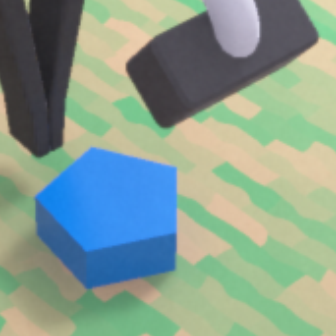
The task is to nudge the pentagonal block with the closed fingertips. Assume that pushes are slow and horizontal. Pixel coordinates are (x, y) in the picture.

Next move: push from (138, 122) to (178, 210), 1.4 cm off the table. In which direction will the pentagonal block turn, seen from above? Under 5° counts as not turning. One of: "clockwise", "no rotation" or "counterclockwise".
clockwise
